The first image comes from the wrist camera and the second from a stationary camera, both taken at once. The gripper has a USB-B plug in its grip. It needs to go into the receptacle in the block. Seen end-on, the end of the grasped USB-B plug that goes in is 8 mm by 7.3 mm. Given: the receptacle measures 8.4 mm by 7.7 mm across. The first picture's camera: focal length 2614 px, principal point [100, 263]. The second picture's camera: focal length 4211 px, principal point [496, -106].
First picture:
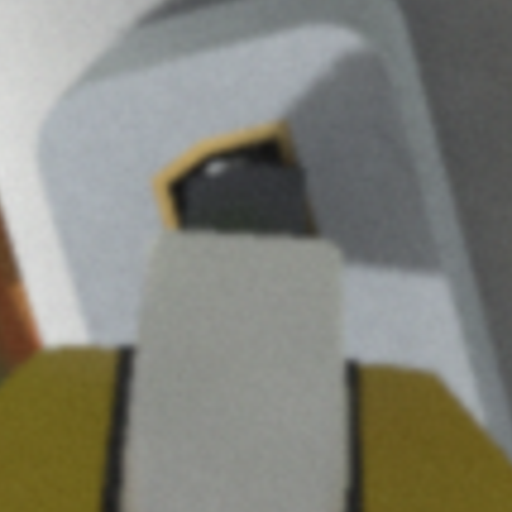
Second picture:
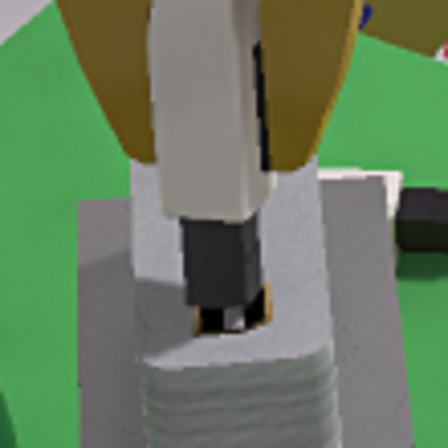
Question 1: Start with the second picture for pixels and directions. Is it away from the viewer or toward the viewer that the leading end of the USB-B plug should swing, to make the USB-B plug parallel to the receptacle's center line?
away

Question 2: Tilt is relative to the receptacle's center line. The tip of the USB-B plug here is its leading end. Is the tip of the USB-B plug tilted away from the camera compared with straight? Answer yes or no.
no

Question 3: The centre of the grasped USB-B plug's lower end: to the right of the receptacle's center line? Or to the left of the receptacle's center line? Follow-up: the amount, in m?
left, 0.0006 m

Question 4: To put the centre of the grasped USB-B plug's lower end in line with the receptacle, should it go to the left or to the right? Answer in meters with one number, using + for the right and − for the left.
0.0006

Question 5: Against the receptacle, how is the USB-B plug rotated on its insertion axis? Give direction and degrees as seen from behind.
Clockwise 20°

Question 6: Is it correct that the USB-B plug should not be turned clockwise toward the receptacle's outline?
Yes

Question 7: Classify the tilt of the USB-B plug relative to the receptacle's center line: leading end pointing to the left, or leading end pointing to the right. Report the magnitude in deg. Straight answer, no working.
left, 1 degree

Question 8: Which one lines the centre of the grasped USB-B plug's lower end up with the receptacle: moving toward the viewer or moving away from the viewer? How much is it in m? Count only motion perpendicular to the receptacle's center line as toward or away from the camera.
toward, 0.0002 m
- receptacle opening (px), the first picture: [236, 212]
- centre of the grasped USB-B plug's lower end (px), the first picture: [244, 218]
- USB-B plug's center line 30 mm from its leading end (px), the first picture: [232, 494]
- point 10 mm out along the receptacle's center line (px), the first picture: [221, 248]
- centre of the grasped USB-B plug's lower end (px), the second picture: [226, 296]
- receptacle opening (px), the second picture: [232, 306]
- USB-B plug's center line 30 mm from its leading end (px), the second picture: [209, 59]
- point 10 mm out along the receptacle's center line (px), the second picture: [226, 241]
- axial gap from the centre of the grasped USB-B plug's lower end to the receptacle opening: 0.0015 m
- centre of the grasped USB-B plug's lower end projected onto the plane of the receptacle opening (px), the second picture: [227, 306]
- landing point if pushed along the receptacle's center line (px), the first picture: [246, 213]
